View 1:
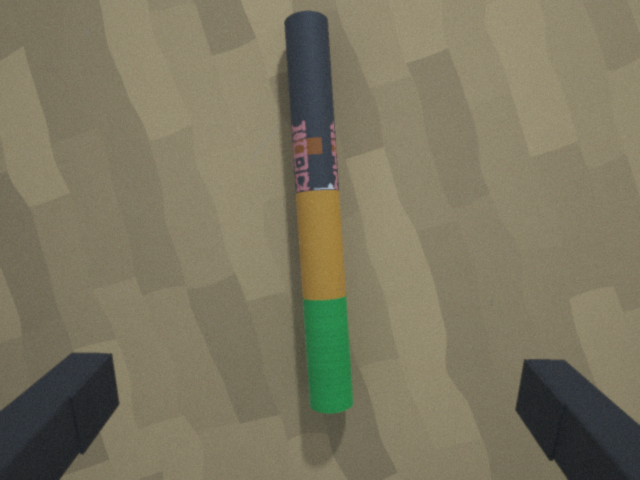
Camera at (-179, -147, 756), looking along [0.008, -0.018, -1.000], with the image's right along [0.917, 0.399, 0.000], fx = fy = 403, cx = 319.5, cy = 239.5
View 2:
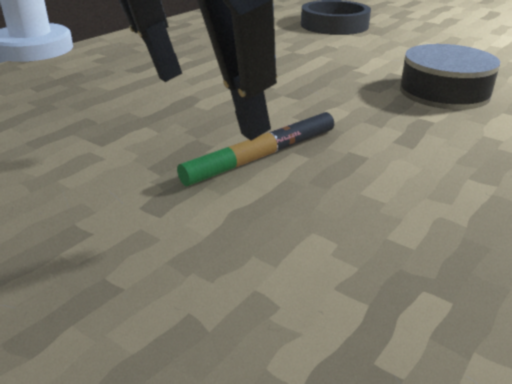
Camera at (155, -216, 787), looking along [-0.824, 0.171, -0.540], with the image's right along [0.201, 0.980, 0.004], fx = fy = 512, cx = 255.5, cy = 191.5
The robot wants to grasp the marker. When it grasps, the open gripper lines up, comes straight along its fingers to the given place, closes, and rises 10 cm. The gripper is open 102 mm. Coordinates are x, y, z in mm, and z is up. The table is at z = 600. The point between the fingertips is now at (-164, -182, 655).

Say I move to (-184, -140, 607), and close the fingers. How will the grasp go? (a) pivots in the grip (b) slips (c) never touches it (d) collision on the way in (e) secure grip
e

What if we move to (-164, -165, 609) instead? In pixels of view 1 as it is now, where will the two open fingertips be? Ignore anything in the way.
(197, 291) and (476, 295)

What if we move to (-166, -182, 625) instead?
(156, 343) and (469, 348)

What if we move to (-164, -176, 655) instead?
(125, 357) and (528, 362)

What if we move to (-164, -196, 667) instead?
(65, 454) and (521, 460)
